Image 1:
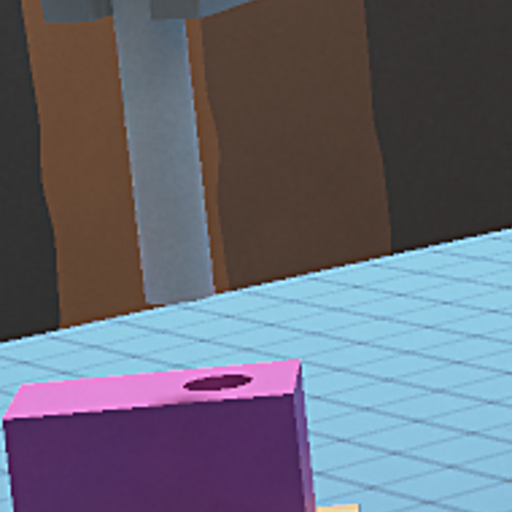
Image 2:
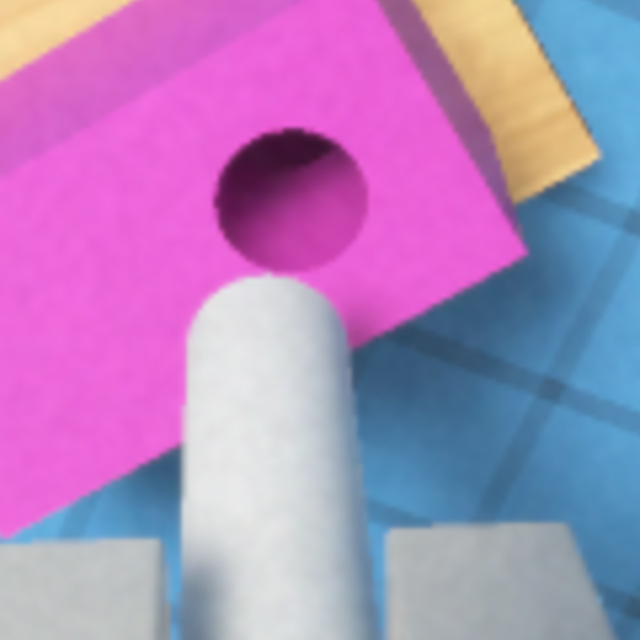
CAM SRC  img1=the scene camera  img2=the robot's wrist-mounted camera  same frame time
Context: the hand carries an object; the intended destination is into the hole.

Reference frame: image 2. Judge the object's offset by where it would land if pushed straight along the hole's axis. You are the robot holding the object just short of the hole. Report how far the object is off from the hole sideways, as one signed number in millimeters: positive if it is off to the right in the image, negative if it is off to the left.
-1.9 mm

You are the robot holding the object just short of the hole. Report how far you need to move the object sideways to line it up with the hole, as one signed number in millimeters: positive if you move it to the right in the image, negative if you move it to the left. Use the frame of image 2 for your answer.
+1.9 mm

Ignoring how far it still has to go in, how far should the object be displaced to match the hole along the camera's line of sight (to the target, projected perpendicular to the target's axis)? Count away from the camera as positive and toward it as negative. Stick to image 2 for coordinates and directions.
-4.0 mm
